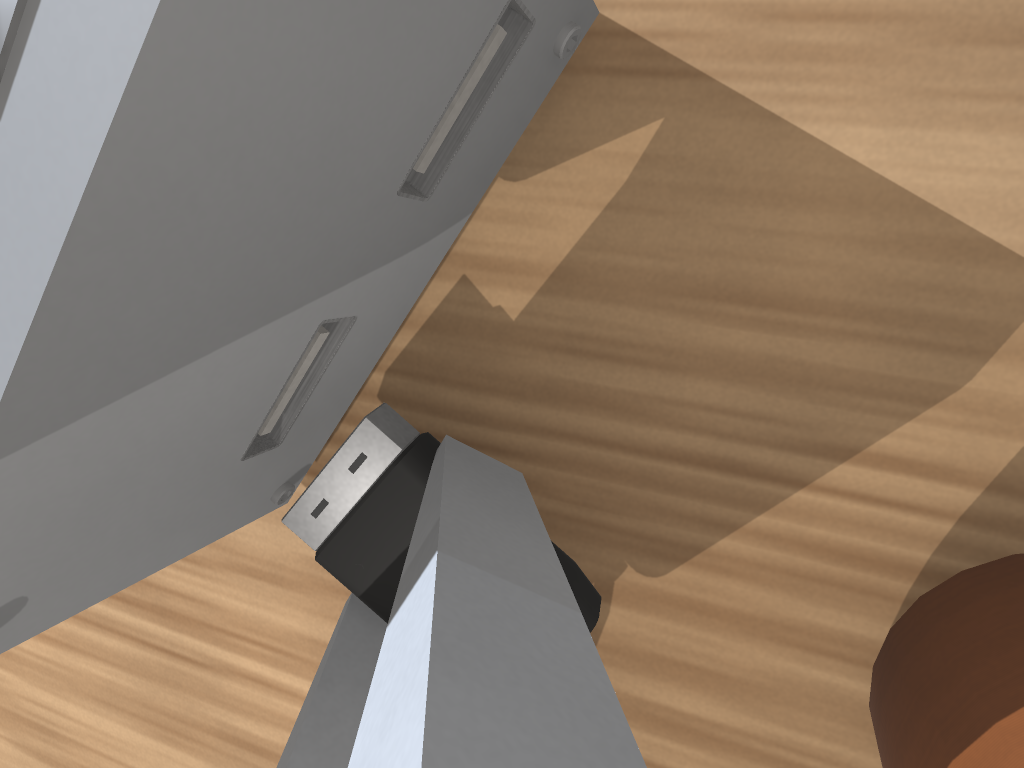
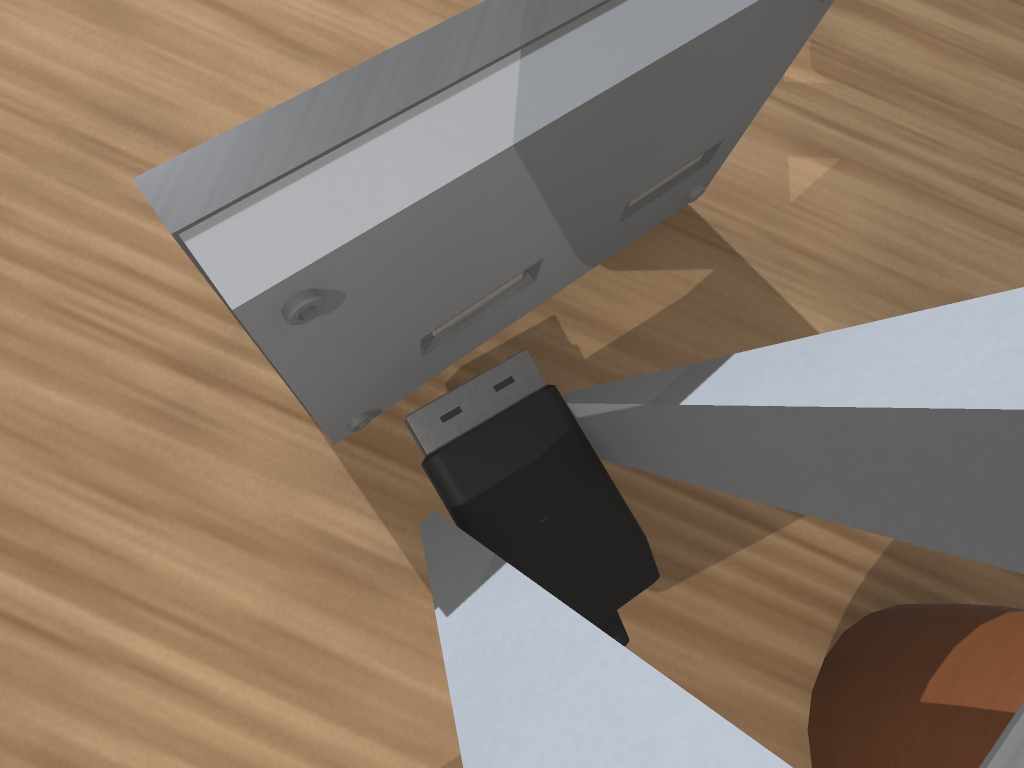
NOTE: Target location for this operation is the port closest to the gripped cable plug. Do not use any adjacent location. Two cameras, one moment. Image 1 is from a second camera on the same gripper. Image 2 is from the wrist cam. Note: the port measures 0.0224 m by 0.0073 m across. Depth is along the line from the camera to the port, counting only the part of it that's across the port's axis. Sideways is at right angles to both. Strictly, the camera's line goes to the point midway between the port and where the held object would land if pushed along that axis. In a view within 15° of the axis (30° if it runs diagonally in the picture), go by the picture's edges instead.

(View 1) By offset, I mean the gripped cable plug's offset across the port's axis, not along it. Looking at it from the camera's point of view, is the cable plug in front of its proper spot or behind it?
behind
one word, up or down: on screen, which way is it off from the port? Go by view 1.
down
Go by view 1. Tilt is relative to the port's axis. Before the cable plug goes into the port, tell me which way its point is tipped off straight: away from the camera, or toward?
Toward
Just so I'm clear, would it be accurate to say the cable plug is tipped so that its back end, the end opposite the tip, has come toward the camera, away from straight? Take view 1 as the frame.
No
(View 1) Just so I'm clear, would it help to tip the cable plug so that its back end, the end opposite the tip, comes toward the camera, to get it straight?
Yes
